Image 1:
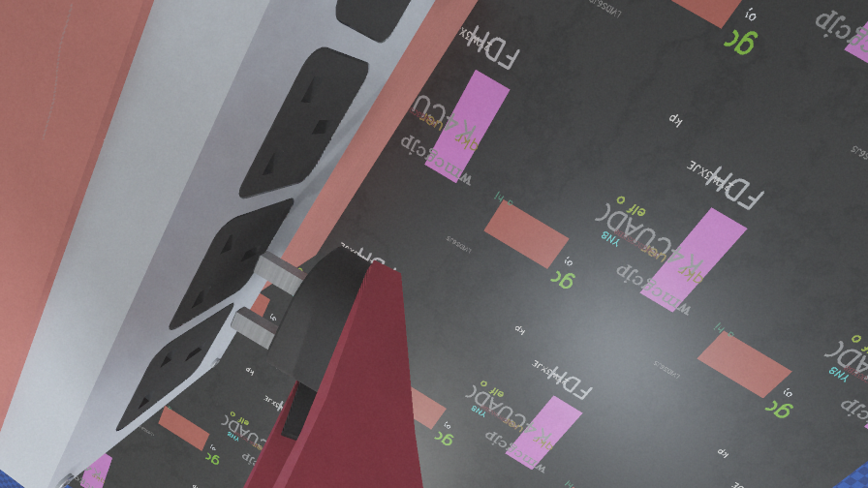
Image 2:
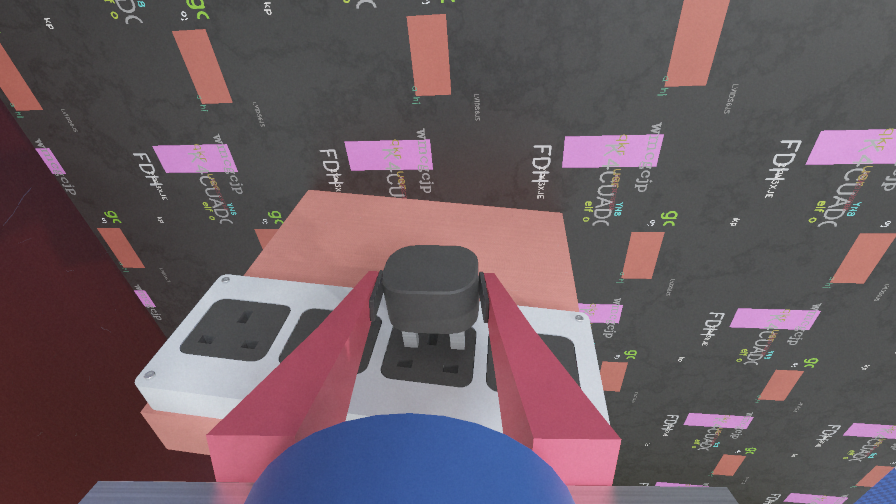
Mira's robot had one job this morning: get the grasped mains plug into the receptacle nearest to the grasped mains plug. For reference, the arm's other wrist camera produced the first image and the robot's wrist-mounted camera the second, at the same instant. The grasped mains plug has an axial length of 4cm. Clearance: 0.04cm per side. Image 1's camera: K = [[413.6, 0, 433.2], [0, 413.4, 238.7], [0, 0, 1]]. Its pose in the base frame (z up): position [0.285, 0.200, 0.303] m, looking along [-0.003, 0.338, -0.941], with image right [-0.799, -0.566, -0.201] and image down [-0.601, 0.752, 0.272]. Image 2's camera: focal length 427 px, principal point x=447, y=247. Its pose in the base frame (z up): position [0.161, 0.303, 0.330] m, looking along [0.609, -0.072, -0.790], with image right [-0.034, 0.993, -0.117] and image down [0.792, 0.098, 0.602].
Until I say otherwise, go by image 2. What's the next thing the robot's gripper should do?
Tilt the grasped mains plug's back end 6 degrees right and 2 degrees toward the camera, pivoting on its leading end. Move the grasped mains plug 3 mm left and 5 mm toward the camera. Then slide it straight in.
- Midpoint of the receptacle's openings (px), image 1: x=236, y=260
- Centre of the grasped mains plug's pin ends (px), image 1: x=265, y=277
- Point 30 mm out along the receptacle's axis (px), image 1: x=312, y=317
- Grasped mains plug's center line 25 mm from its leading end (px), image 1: x=330, y=316
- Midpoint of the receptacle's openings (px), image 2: x=430, y=349
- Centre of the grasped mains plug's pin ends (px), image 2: x=437, y=330
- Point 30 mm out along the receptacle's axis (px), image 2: x=431, y=306
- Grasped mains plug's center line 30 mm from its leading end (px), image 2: x=432, y=284
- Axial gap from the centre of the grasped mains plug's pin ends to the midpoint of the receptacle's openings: 9 mm
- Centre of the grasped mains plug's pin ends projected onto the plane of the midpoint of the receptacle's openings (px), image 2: x=437, y=342
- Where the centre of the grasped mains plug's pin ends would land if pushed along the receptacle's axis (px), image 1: x=243, y=261
